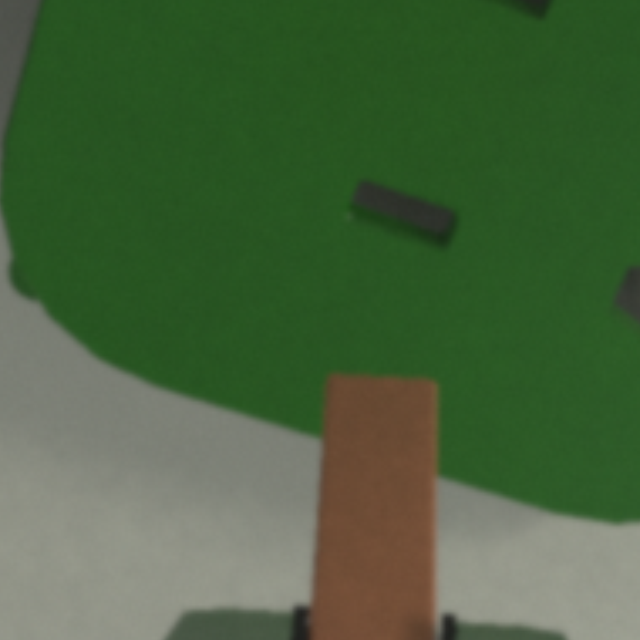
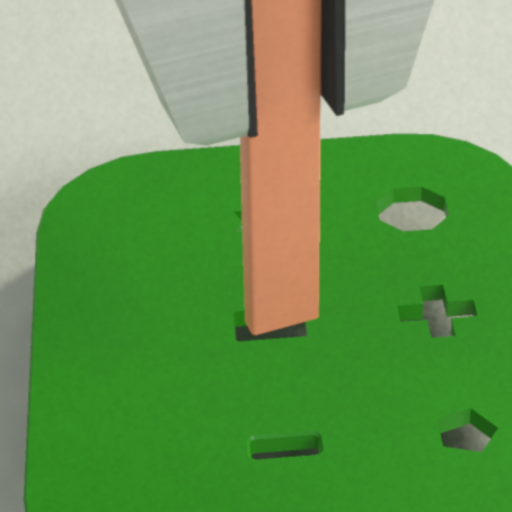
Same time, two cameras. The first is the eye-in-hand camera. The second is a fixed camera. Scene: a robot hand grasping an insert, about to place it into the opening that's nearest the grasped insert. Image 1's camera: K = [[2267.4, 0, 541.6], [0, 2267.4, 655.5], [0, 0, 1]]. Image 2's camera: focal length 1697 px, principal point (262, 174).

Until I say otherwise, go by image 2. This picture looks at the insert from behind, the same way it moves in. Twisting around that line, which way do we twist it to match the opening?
Clockwise.

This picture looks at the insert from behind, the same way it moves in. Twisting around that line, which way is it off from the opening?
Counterclockwise.

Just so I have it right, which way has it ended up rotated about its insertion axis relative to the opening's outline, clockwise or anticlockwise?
Anticlockwise

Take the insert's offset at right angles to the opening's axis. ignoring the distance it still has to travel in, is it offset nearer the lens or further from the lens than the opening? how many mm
nearer the lens, 3 mm
